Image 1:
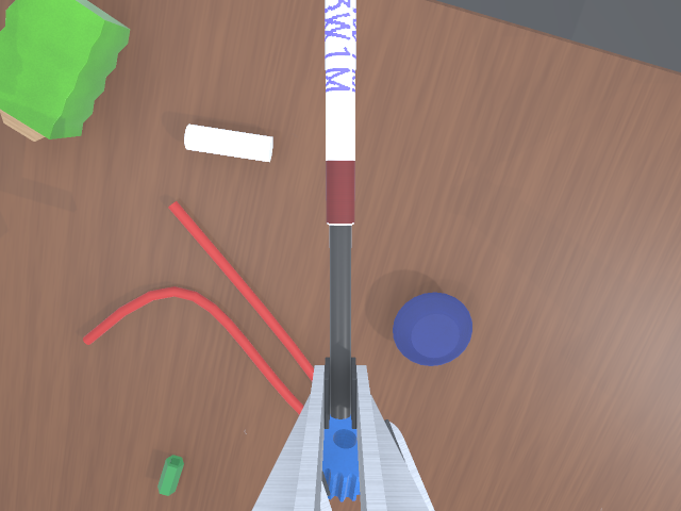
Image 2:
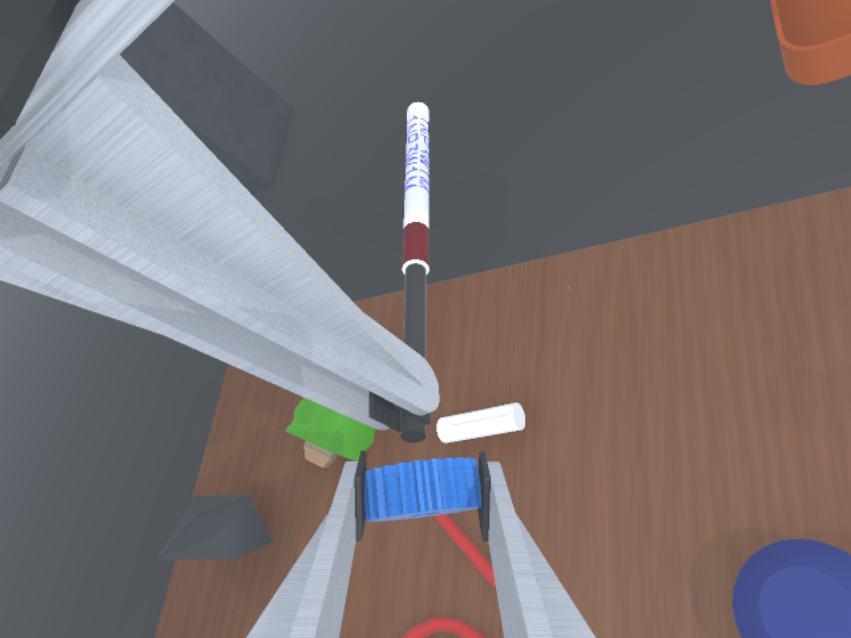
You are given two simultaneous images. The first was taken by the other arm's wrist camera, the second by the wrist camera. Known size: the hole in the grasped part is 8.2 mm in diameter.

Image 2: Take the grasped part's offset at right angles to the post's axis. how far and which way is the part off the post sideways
2 mm right

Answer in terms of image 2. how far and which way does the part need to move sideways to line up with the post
2 mm left

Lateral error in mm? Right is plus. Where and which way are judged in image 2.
2 mm

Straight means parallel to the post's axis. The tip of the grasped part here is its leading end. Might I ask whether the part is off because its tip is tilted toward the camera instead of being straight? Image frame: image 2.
Yes

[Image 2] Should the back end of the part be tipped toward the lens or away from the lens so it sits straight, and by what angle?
Toward the lens, 20°

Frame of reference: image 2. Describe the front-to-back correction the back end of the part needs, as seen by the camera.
Leaning toward the camera

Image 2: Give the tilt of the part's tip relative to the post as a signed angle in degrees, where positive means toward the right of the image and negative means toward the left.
-7°
